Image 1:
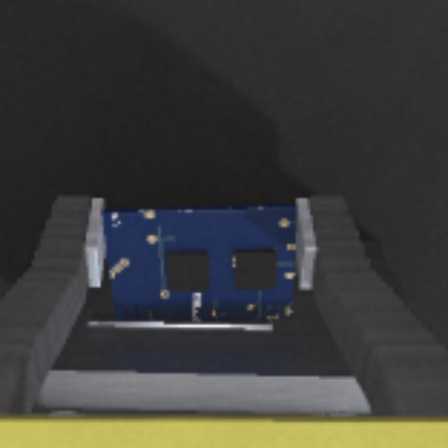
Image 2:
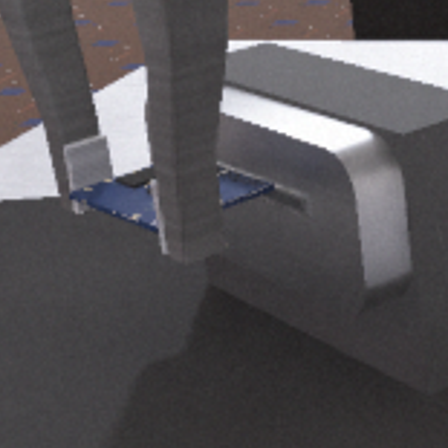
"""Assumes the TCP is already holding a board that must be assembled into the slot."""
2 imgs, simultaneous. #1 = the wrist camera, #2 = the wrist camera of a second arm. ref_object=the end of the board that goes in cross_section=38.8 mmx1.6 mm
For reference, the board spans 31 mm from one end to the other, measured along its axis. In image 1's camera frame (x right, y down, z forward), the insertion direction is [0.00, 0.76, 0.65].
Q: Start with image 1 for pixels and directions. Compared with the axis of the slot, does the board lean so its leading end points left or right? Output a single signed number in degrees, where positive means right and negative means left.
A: 2
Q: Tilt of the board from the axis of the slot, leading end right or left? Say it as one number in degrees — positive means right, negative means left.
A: 2
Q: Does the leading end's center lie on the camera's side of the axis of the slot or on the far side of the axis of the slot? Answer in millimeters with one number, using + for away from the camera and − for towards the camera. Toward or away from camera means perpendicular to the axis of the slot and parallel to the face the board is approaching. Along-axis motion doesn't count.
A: -4
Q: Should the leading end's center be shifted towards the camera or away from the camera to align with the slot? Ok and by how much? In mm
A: Away, 4 mm
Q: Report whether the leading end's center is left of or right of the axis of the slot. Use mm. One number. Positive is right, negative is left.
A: 5
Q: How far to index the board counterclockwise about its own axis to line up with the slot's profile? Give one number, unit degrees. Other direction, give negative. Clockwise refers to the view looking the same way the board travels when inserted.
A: -2
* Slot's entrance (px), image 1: [180, 317]
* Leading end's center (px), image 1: [203, 317]
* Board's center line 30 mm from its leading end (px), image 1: [199, 211]
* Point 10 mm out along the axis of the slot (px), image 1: [179, 285]
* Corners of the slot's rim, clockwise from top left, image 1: [94, 311], [267, 314], [267, 323], [93, 319]
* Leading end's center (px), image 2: [226, 171]
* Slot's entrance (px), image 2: [254, 187]
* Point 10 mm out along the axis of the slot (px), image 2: [217, 199]
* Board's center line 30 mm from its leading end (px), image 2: [114, 211]
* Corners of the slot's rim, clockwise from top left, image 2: [208, 164], [302, 201], [303, 212], [210, 174]
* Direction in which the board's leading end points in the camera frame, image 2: [0.75, -0.23, 0.63]
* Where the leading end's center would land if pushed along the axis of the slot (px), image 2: [239, 167]
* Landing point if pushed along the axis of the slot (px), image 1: [203, 329]
